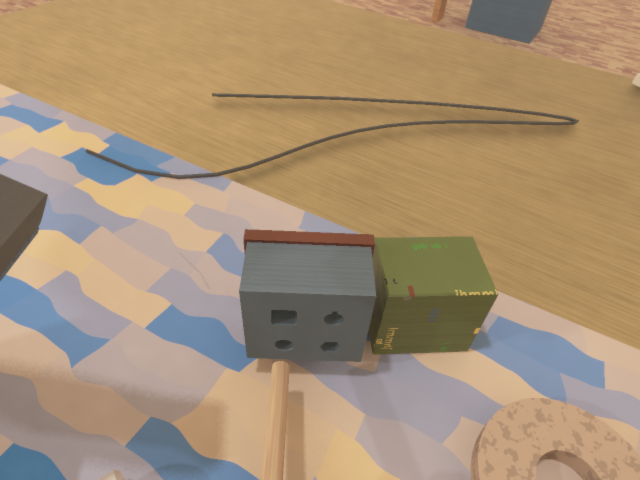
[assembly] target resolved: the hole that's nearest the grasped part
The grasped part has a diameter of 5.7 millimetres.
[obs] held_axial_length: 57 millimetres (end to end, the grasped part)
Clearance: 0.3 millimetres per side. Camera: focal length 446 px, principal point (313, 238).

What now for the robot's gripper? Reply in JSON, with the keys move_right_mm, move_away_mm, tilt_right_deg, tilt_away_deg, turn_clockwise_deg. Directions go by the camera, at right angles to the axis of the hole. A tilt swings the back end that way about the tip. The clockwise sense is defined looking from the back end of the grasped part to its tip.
{"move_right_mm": 0.6, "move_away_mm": -0.3, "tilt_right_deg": 0, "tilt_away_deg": 11, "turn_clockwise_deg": 0}
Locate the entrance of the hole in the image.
(284, 345)
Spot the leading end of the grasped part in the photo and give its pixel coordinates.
(280, 366)
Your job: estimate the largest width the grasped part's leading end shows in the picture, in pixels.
18 px
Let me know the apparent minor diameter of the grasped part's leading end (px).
12 px
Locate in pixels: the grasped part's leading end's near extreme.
(281, 360)
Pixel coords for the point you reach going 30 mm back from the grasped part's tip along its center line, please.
(273, 457)
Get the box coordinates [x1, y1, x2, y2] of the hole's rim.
[274, 340, 293, 350]
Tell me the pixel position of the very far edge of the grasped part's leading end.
(280, 372)
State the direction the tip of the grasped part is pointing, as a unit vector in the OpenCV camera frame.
[0.00, -0.56, 0.83]
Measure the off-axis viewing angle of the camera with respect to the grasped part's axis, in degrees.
50°
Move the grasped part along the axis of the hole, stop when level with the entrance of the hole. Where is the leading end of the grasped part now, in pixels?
(282, 345)
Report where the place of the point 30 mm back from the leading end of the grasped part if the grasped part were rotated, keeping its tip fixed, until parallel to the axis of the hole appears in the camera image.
(273, 466)
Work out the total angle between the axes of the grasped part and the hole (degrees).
11°
